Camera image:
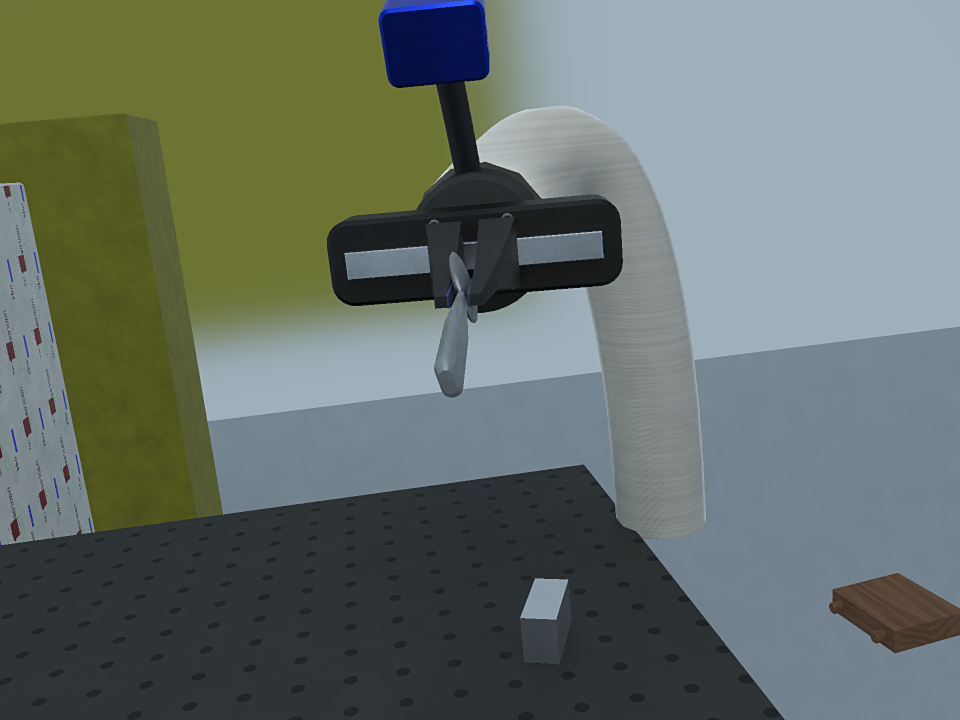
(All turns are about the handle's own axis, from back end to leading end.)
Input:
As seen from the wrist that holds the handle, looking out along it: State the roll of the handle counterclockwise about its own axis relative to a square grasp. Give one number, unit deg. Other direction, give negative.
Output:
-14
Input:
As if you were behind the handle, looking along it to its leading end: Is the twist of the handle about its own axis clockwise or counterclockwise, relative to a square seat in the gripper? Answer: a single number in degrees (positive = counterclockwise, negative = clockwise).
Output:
-14
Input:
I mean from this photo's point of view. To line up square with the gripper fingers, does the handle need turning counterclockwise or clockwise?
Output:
clockwise
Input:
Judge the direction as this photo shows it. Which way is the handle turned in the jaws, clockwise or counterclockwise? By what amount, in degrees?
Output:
counterclockwise, 14°
